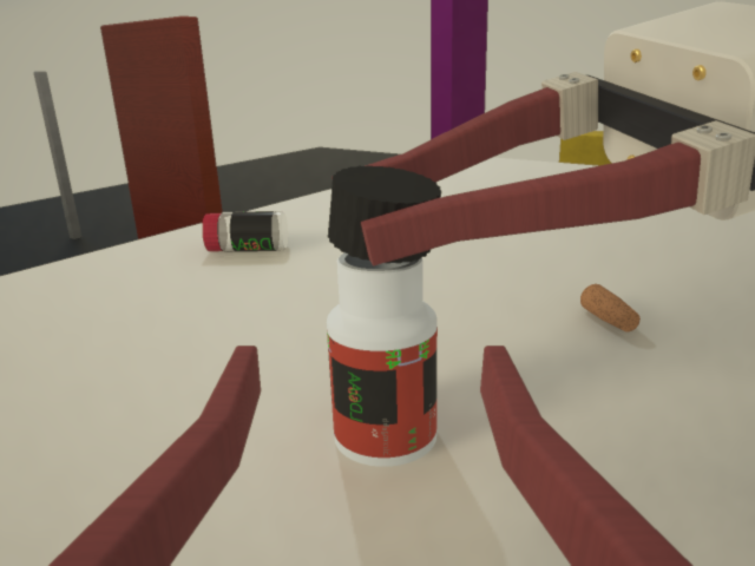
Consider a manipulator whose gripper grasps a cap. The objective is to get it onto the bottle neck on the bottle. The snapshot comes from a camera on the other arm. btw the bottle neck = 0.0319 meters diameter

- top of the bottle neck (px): [379, 257]
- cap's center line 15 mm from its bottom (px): [384, 201]
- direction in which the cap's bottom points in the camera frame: [-0.11, 0.87, 0.47]
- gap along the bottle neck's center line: 6.9 mm
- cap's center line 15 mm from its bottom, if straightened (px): [378, 199]
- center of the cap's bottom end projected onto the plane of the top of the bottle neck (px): [380, 257]
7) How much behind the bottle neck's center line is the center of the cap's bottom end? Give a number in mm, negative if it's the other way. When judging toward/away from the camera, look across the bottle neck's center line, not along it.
-0.3
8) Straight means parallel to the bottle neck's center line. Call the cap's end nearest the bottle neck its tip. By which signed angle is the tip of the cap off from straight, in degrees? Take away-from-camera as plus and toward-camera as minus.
+7°
